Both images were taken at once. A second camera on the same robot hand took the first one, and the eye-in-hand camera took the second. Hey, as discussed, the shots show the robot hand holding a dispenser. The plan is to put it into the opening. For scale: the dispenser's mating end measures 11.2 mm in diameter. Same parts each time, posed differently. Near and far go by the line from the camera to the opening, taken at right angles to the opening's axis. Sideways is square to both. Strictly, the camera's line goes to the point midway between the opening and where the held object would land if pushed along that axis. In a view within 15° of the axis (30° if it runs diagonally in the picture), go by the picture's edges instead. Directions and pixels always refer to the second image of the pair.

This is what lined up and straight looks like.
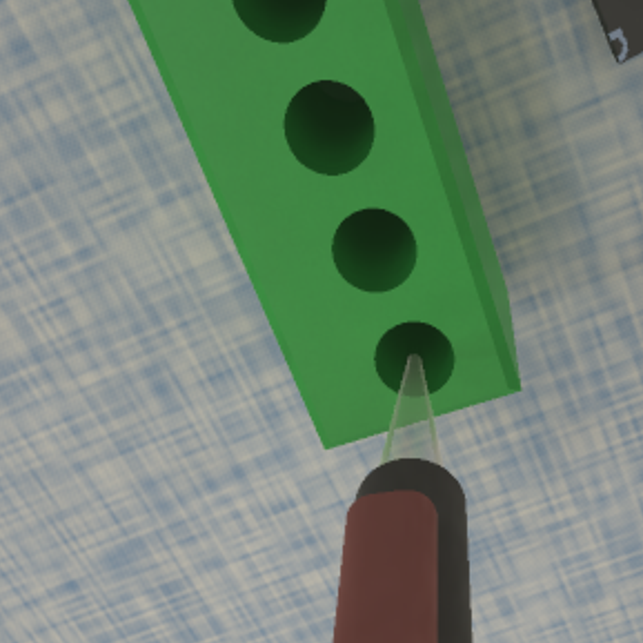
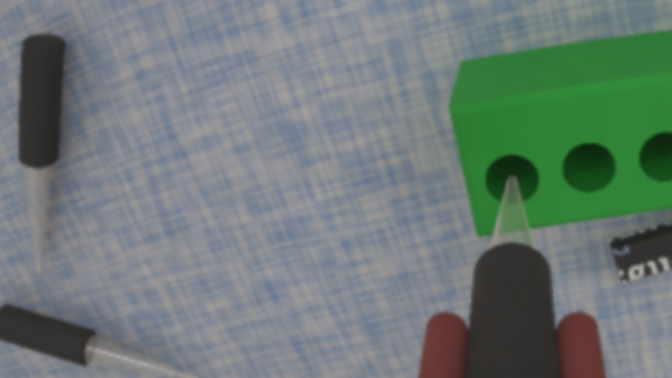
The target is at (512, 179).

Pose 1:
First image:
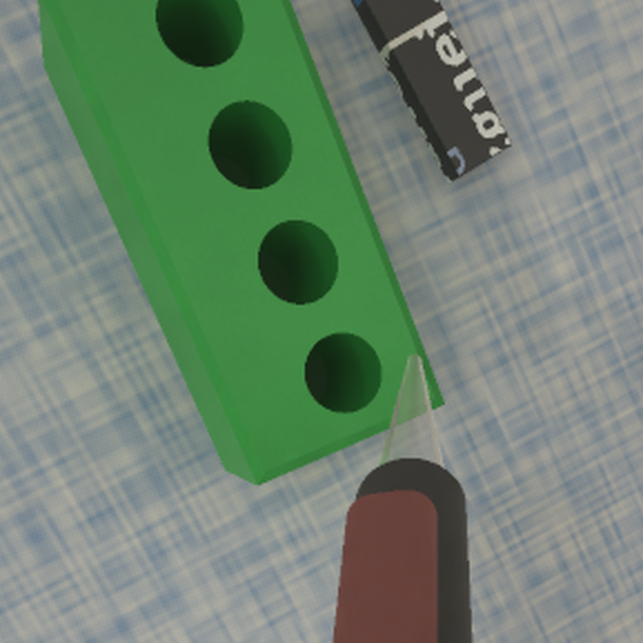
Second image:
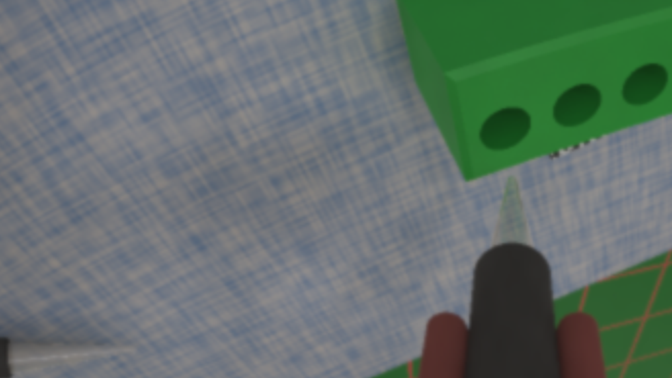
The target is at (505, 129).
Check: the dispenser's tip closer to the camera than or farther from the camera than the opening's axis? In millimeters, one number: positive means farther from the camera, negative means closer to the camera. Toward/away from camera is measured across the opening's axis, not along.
9.7
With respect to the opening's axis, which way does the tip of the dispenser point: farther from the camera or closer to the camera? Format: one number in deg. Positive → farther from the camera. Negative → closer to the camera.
28
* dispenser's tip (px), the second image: (512, 179)
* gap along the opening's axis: 7.2 mm

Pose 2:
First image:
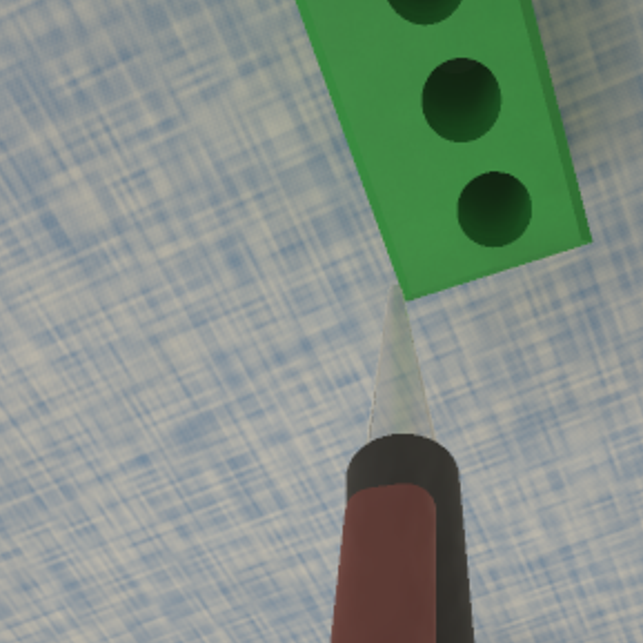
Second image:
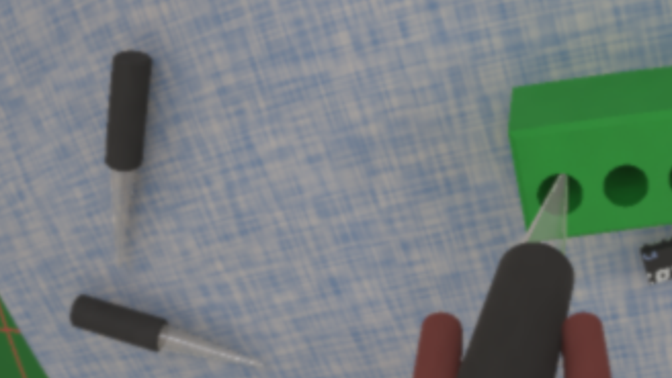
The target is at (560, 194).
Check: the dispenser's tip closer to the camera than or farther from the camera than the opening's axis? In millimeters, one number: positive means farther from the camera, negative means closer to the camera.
-17.7
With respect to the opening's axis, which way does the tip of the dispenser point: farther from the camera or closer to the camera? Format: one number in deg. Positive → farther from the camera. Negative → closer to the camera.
0
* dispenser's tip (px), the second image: (563, 177)
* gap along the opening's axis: 29.2 mm

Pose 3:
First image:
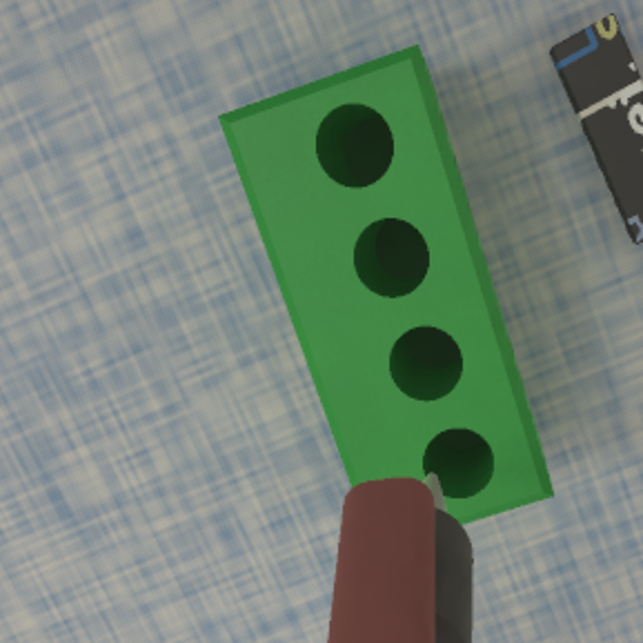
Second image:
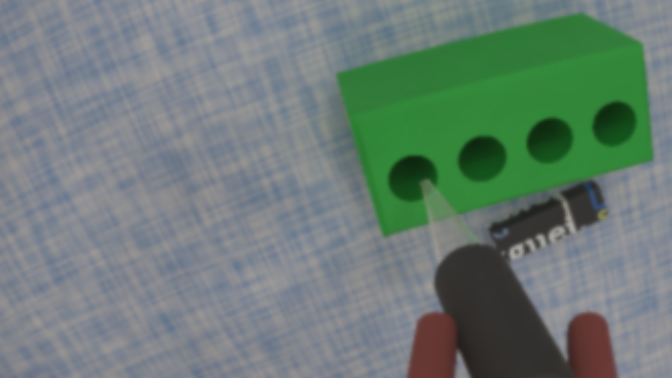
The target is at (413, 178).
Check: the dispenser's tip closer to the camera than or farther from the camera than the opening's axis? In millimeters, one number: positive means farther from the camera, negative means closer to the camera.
-3.8
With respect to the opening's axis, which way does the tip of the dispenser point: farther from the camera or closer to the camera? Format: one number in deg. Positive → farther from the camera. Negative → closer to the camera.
0
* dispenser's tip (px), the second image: (425, 183)
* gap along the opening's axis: 14.4 mm
